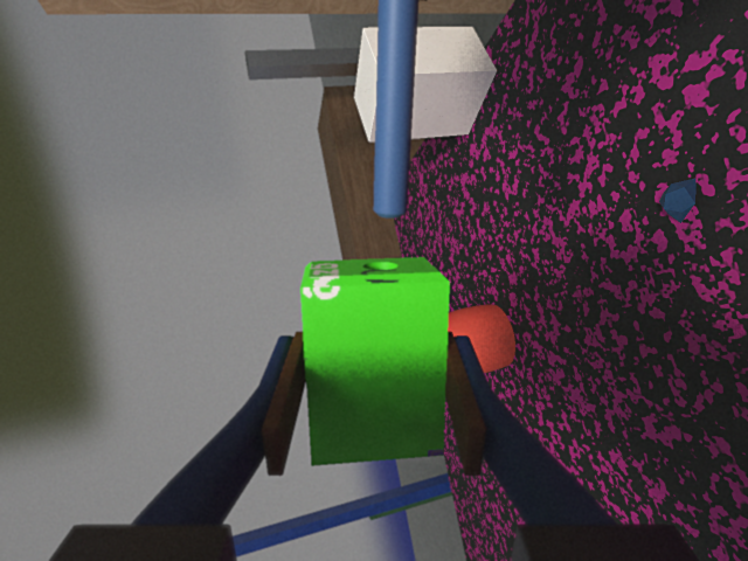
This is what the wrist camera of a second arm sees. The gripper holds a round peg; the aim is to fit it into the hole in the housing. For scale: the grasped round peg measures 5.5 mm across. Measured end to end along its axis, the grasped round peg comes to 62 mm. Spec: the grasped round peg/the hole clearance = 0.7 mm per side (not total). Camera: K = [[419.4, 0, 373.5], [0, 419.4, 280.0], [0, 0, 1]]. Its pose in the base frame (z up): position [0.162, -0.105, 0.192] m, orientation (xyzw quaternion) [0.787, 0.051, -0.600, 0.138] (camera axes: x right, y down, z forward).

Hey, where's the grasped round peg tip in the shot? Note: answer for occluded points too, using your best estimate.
[390, 215]

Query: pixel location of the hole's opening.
[380, 265]

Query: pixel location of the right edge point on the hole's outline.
[397, 265]

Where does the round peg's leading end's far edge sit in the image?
[390, 212]

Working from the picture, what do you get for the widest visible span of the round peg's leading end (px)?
24

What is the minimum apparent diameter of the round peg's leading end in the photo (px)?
6

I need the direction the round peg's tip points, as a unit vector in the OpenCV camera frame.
[-0.02, 0.92, 0.39]

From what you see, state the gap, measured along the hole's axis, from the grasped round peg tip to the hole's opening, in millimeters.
11

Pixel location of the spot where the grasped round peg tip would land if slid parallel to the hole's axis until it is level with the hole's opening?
[390, 278]

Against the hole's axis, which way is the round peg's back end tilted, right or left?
right

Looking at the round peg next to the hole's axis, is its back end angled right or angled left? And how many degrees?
2° right

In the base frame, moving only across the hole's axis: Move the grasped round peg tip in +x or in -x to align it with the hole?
-x

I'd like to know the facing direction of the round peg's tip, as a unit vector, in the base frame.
[-0.15, -0.99, 0.07]

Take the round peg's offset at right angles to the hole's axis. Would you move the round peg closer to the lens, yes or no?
No

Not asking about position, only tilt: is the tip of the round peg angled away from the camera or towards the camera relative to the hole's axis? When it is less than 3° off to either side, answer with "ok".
away

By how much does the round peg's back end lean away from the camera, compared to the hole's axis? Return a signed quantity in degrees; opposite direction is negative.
-8

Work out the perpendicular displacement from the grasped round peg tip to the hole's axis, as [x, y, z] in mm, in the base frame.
[-9.7, -0.1, -1.1]
